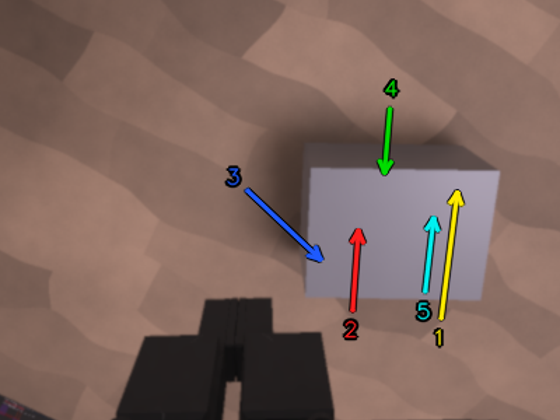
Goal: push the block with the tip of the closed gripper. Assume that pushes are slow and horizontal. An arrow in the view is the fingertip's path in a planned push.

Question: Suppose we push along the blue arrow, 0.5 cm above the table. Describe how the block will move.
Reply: It slides, and turns counterclockwise by about 30° (seen from above).
